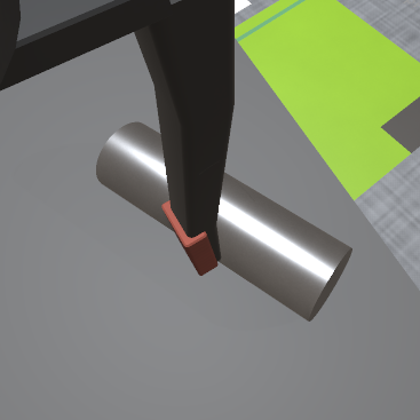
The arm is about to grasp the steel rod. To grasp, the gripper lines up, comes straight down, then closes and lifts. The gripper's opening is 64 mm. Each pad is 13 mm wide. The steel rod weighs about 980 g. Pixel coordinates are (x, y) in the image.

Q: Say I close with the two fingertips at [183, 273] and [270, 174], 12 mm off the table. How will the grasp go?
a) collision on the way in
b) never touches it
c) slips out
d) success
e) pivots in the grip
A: d
